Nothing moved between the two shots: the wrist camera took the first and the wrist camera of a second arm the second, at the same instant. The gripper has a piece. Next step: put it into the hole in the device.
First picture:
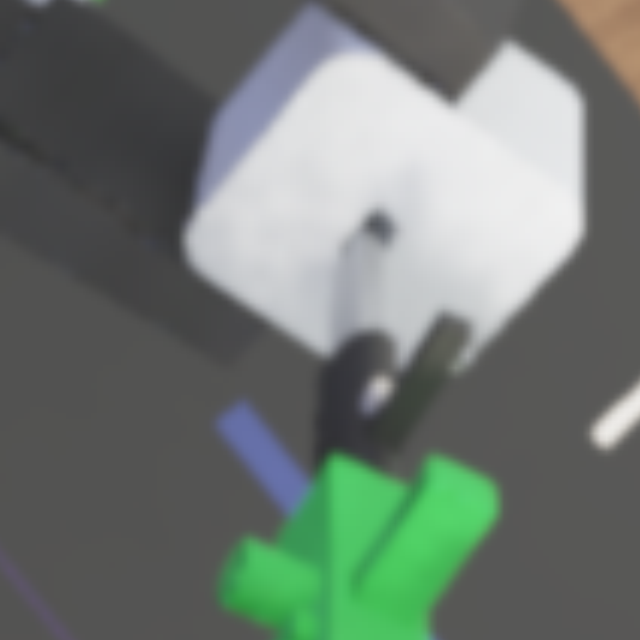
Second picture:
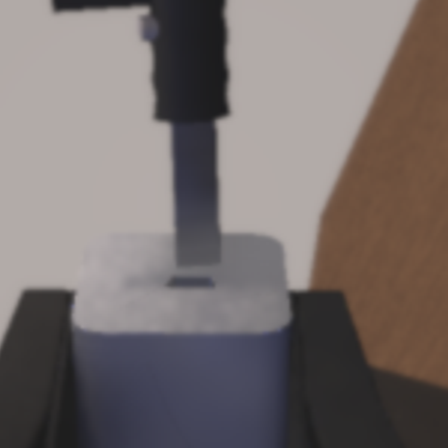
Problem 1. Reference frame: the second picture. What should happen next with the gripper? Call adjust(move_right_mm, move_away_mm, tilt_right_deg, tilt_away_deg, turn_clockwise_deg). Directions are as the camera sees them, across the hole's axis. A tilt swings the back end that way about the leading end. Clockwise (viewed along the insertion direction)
adjust(-0.5, 0.3, 2, -3, 8)
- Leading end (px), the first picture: (359, 259)
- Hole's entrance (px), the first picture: (370, 239)
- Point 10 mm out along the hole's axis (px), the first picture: (360, 315)
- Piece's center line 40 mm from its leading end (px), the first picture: (353, 621)
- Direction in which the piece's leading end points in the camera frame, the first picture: [0.01, -0.54, 0.84]
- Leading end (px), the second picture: (197, 261)
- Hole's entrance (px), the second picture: (192, 281)
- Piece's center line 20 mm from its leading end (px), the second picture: (189, 55)
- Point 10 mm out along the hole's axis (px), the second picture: (191, 184)
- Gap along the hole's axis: 2 mm
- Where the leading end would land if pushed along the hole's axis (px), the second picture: (197, 282)
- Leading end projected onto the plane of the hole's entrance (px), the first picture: (361, 243)
